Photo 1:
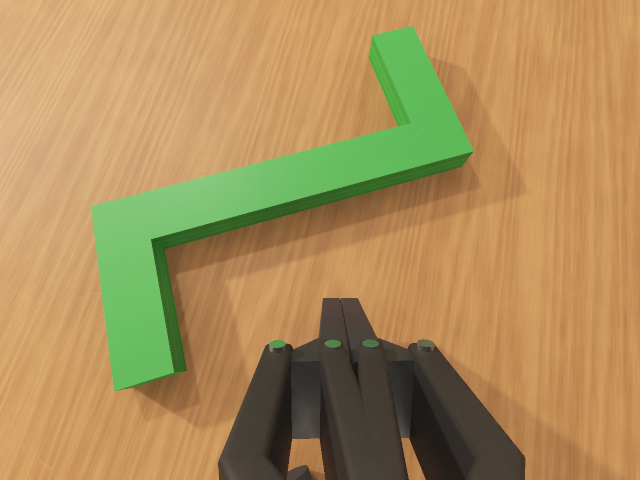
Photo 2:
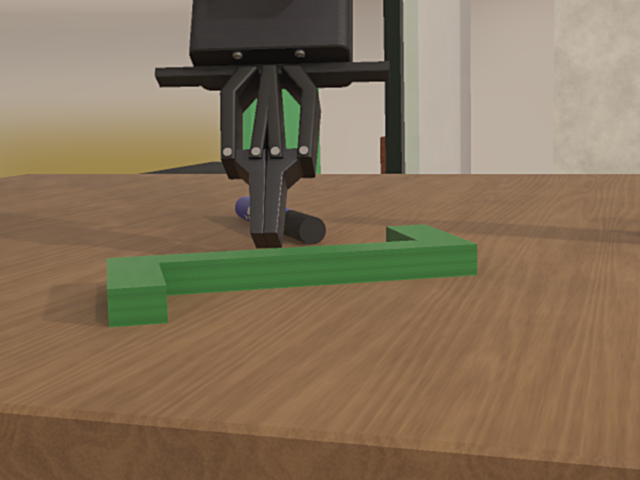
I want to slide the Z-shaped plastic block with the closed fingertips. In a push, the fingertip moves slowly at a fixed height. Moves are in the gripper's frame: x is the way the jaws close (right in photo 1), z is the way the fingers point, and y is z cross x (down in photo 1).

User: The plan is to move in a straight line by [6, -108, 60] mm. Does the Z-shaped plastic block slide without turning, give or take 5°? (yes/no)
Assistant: no

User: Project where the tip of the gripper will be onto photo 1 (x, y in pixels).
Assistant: [346, 72]

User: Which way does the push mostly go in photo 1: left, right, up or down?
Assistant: up

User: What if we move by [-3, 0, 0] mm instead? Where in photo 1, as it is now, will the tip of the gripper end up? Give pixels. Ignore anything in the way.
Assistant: [332, 325]

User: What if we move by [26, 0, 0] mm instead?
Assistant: [404, 325]
